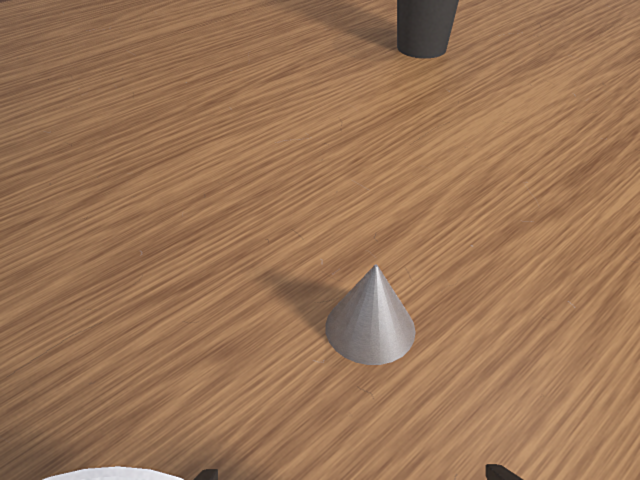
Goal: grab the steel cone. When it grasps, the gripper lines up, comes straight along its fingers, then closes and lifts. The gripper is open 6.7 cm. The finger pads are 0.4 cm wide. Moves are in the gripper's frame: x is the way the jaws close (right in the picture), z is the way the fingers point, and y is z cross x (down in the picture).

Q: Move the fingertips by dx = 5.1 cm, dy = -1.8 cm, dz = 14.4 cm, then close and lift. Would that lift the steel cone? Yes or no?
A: No

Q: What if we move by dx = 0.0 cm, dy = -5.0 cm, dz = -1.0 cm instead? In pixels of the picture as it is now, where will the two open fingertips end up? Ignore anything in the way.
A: (208, 278) and (497, 274)

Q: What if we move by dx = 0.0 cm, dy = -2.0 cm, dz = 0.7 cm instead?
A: (221, 388) and (477, 385)
